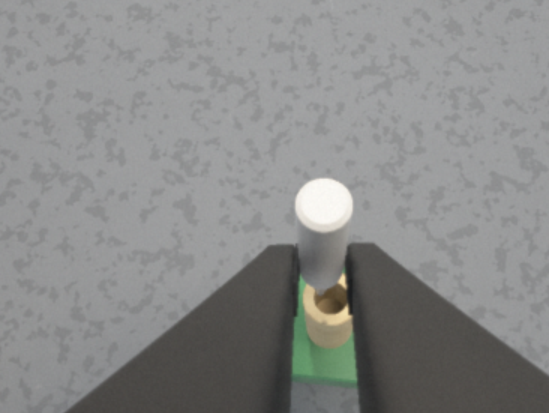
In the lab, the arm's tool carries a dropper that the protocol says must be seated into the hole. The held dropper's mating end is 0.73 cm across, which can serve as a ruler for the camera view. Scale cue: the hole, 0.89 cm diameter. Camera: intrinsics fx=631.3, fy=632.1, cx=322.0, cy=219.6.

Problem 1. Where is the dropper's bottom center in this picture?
[320, 292]

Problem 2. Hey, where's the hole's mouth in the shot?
[330, 297]

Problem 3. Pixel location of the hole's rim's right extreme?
[348, 297]

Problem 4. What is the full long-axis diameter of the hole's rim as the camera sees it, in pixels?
34 px

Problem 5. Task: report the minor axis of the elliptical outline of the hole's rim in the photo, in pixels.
34 px

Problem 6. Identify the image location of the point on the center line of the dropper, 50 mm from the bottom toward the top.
[323, 217]

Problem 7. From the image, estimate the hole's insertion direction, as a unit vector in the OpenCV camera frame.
[0.00, 0.34, 0.94]

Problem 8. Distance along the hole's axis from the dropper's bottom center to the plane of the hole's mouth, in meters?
Can't tell exactly from nearly end-on: roughly 0.000 to 0.011 m. A side view would settle it.

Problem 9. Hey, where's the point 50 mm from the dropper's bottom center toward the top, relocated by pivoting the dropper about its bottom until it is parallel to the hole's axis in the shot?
[319, 223]

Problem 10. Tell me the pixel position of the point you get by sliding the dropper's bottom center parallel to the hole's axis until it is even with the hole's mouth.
[320, 299]

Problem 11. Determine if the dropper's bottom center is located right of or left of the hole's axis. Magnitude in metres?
Left, 0.003 m

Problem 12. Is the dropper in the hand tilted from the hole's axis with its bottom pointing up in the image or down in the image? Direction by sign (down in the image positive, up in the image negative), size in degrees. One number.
1

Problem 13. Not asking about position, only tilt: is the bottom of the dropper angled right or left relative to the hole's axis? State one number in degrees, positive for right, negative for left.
-1
